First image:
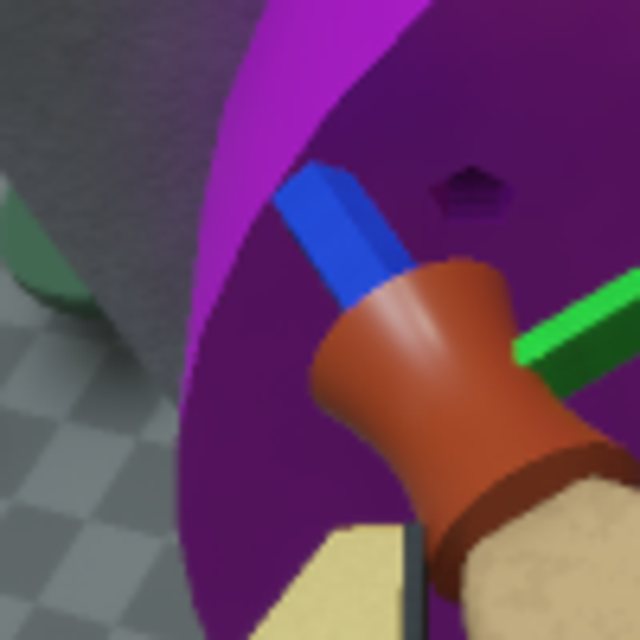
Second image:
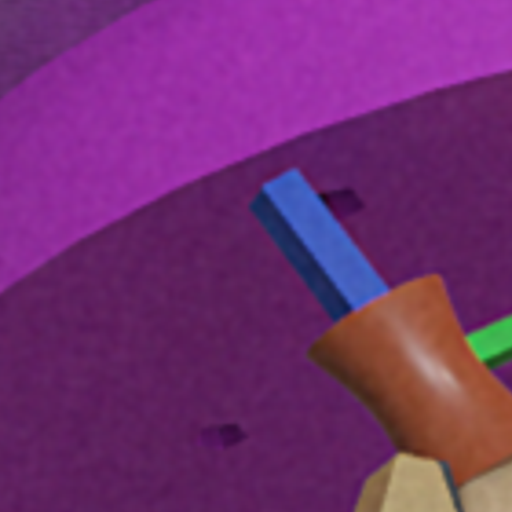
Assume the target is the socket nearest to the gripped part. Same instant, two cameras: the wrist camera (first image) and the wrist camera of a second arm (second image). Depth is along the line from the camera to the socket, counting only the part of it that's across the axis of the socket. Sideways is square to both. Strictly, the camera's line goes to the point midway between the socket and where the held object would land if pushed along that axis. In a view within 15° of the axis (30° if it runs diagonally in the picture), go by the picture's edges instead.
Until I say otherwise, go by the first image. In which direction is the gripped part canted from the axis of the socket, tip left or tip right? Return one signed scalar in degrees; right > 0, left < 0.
-28.1

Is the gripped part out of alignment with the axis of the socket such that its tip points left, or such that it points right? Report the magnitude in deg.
28.1 degrees left

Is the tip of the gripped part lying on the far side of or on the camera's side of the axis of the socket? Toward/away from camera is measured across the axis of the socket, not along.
camera's side

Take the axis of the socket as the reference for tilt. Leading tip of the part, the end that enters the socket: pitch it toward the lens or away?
Toward the lens

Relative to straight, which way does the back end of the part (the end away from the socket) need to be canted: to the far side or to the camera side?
Far side

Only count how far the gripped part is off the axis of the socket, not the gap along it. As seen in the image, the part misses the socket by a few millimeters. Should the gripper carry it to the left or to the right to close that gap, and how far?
To the right, 11.7 mm

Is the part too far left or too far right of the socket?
left
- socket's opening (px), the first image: (473, 198)
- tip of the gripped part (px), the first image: (310, 193)
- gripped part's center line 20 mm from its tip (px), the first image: (440, 384)
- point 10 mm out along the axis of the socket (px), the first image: (472, 300)
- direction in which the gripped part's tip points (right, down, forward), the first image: [-0.49, -0.70, 0.52]
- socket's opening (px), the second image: (332, 206)
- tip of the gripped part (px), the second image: (274, 187)
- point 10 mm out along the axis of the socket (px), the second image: (355, 284)
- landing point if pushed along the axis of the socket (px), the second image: (265, 154)
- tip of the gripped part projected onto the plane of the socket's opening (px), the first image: (313, 150)

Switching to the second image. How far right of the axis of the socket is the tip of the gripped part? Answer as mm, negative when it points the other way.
-4.9

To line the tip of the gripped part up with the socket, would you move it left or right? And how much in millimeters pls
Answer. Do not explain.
4.9 mm right
